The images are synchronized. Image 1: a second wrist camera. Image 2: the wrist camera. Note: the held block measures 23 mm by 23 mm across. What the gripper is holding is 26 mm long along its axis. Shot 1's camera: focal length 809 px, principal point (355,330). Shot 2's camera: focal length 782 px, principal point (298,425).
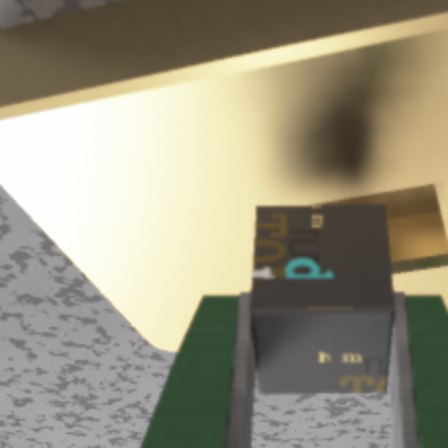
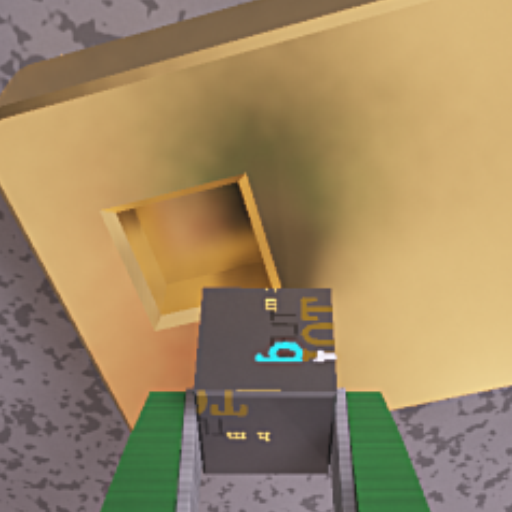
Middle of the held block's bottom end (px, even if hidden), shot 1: (321,248)
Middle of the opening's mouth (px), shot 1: (386,236)
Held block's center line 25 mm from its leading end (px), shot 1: (322,352)
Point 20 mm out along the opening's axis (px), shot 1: (390,319)
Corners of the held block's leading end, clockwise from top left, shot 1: (259,205), (381,204), (375,287), (266,288)
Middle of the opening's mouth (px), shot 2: (196,258)
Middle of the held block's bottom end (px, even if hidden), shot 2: (267,331)
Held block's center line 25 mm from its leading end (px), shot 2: (265,434)
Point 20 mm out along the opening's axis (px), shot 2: (189,317)
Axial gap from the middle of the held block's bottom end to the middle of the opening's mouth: 10.4 mm
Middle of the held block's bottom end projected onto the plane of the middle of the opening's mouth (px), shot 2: (266,301)
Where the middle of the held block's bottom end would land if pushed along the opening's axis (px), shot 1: (321,206)

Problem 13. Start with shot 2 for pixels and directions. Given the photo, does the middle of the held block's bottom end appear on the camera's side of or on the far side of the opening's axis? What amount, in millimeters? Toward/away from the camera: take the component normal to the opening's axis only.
Far side, 8.7 mm

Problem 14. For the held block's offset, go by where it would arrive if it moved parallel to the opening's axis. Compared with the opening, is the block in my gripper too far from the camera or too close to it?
It's too far from the camera.

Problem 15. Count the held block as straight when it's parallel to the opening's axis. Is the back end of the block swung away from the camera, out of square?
Yes

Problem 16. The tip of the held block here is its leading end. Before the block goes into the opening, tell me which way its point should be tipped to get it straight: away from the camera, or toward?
Away

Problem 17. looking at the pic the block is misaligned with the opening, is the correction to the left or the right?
to the left

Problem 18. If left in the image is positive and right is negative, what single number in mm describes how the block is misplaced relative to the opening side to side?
-14.1 mm

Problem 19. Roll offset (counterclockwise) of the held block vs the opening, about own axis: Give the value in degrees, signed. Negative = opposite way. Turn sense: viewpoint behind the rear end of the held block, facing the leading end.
-15
